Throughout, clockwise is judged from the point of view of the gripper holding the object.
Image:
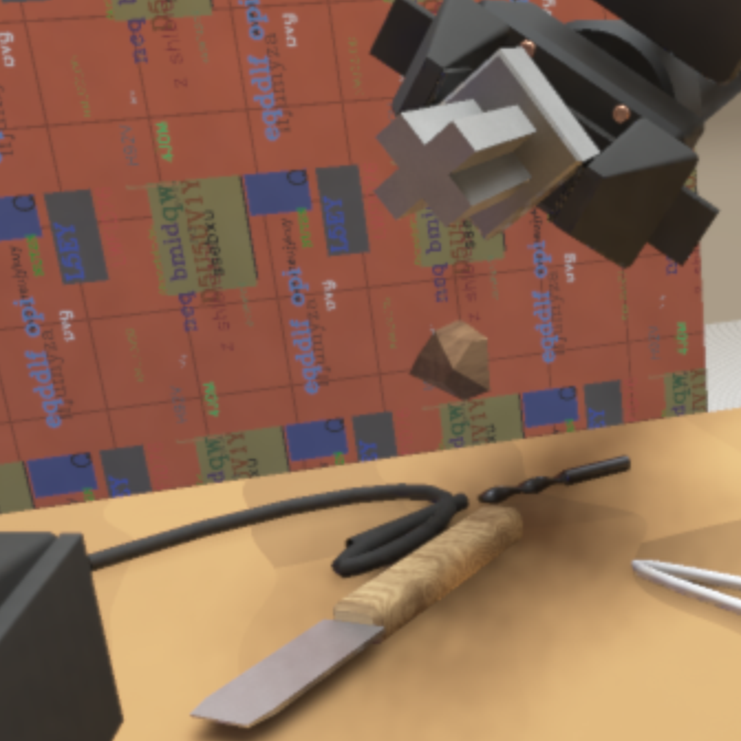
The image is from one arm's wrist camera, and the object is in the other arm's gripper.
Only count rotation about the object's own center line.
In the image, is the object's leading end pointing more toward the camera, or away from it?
toward
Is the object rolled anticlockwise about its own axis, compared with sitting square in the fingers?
yes
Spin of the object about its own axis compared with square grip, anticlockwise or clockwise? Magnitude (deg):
19° anticlockwise
